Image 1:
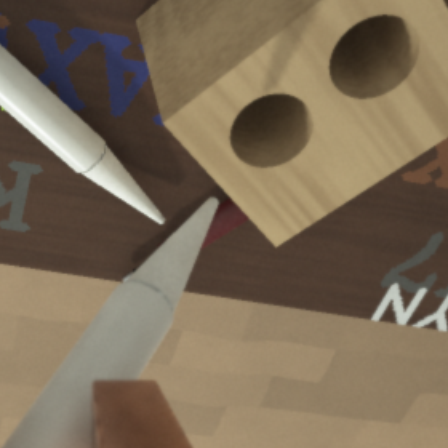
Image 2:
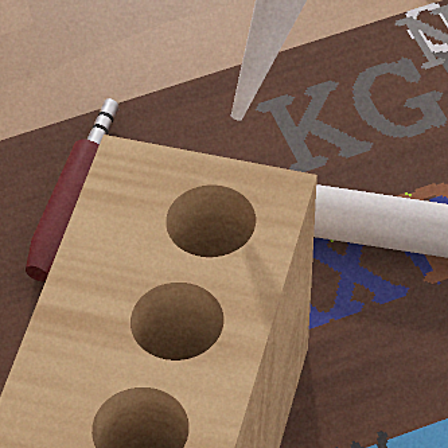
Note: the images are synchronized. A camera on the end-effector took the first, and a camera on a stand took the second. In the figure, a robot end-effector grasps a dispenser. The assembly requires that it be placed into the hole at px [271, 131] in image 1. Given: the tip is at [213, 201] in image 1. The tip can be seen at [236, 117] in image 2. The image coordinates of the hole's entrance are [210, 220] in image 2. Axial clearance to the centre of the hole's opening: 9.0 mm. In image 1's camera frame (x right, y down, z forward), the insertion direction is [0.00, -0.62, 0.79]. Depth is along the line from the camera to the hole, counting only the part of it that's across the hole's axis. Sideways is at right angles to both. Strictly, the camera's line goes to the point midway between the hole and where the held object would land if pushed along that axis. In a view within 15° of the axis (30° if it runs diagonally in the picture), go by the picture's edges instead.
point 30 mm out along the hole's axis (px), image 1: [319, 228]
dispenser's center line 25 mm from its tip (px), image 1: [150, 295]
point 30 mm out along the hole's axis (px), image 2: [203, 83]
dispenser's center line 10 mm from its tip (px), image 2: [258, 58]
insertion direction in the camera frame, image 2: [0.04, 0.43, 0.90]
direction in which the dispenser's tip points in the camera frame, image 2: [-0.33, 0.73, 0.60]
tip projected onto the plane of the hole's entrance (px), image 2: [237, 156]
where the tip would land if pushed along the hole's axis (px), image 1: [205, 175]
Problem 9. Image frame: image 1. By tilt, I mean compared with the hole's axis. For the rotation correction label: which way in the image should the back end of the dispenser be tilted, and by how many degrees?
Right, 31.9°
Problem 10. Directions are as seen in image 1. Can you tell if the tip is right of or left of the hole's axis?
left
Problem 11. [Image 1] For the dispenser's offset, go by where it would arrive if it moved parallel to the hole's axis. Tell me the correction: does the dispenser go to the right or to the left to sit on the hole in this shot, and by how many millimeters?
To the right, 13.4 millimeters
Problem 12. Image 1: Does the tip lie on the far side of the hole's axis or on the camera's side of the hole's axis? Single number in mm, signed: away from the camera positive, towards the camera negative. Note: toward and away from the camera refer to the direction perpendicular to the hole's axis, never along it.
3.0
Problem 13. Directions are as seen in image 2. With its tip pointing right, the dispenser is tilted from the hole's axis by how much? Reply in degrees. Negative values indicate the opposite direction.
-21.6
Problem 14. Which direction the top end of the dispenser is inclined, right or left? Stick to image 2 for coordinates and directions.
It is inclined to the right.
